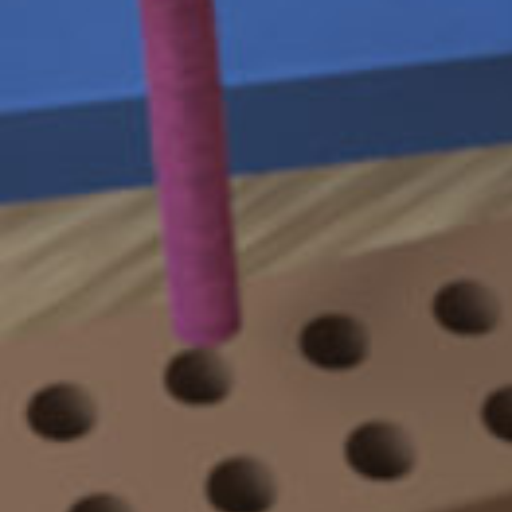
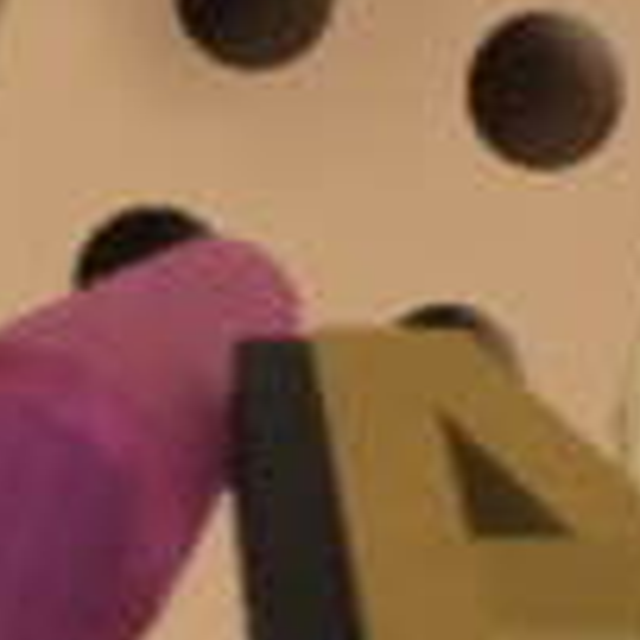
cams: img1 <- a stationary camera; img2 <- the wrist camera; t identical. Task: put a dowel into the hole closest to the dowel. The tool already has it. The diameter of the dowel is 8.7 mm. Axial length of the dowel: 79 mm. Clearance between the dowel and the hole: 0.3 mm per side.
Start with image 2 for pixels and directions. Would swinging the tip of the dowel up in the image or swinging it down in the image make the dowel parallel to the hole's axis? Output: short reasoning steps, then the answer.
Tip at (220, 318)
50 mm back along its center line: (123, 410)
If it were straight, that would be at (459, 570)
The difference has a component of 154.1 px up in the image
At about 29.09 px/mm, that's 154.1 / 29.09 = 5.3 mm
Its back end leans asin(5.3 / 50) = 6° that way, so its tip points down in the image
Answer: Up
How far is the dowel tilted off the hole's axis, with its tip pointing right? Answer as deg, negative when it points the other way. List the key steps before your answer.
Tip at (220, 318)
50 mm back along its center line: (123, 410)
If it were straight, that would be at (459, 570)
The difference has a component of 327.6 px left
At about 28.8 px/mm, that's 327.6 / 28.8 = 11.4 mm
Its back end leans asin(11.4 / 50) = 13° that way, so its tip points right
Answer: 13
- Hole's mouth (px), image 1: (200, 376)
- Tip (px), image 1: (208, 332)
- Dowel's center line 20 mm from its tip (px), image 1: (195, 199)
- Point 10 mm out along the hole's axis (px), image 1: (197, 327)
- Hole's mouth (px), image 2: (153, 287)
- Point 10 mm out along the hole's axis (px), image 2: (179, 317)
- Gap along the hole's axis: 11.0 mm
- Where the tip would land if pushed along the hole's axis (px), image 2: (189, 285)
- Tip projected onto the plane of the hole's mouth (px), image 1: (210, 386)
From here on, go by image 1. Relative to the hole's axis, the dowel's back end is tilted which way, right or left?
Left
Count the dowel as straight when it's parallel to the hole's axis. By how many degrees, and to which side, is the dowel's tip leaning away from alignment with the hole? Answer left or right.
2 degrees, right
